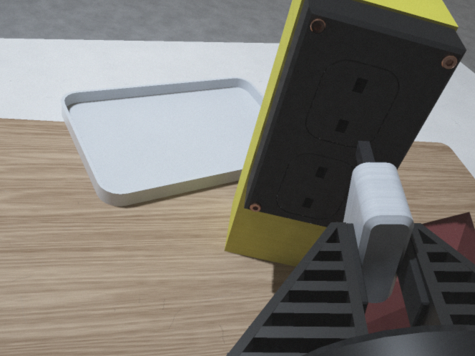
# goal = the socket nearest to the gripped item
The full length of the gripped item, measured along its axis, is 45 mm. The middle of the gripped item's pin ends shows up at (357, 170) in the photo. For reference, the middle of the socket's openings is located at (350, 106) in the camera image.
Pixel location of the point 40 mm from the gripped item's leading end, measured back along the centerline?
(376, 254)

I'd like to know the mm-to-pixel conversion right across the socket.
2.3

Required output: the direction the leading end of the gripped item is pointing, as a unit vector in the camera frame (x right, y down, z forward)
[0.00, -0.66, 0.75]

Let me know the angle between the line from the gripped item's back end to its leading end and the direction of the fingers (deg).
0.0 deg

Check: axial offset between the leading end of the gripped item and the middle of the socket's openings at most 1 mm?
No

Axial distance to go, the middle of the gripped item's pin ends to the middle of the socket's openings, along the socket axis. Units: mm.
43.2 mm

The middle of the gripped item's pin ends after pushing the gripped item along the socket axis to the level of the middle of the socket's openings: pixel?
(349, 108)

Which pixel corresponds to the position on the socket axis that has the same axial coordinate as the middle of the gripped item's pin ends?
(359, 168)

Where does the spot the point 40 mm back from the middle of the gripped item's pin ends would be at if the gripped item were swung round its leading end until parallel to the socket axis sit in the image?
(368, 252)

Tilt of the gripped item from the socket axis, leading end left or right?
Left

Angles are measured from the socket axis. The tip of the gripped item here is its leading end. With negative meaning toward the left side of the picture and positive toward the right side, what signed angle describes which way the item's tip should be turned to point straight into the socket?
+3.4°

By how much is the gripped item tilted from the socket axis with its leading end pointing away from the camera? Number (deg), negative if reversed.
-2.1

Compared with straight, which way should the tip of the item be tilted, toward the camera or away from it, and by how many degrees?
Away from the camera, 2.1°

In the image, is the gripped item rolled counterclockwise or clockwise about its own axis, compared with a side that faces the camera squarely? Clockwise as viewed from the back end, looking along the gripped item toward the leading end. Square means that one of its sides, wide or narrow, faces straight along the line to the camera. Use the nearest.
Clockwise

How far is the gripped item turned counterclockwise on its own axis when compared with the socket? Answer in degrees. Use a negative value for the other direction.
+13.4

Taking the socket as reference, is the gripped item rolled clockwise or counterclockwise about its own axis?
Counterclockwise

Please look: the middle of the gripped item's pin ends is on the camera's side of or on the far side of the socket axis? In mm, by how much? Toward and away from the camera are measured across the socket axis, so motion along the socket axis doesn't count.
Far side, 0.7 mm
